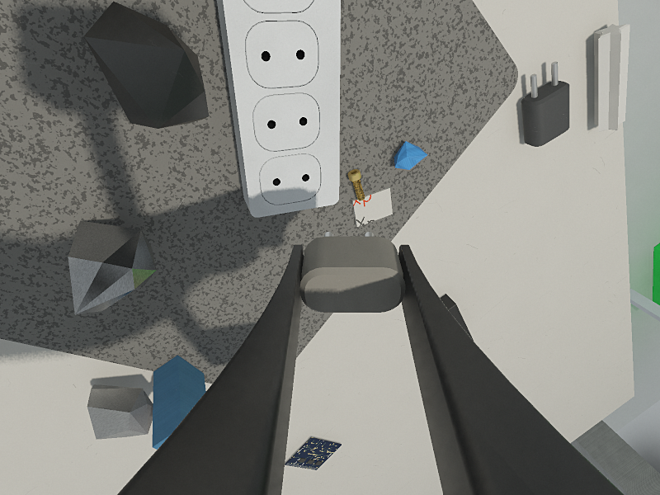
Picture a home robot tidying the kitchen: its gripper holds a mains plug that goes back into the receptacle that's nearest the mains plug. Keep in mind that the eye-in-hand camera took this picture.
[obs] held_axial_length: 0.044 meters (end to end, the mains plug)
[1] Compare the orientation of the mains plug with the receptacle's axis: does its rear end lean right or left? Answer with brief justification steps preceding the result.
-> Tip at (349, 235)
30 mm back along its center line: (351, 272)
If it were straight, that would be at (377, 269)
The difference has a component of 24.7 px left
At about 2.27 px/mm, that's 24.7 / 2.27 = 10.9 mm
Its rear end leans asin(10.9 / 30) = 21° that way, so its tip points right
Final answer: left
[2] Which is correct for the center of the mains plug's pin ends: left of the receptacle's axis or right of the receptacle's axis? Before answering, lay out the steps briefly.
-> Tip at (349, 235), receptacle at (291, 179)
Gap along the axis ≈ 77.3 mm
Pushed straight in, it lands at (301, 177)
Its miss has a component of 10.0 px right
Scale that way ≈ 1.54 px/mm
Offset = 10.0 / 1.54 = 6.5 mm
Final answer: right
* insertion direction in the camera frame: [-0.35, -0.50, 0.79]
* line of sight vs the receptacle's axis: 26°
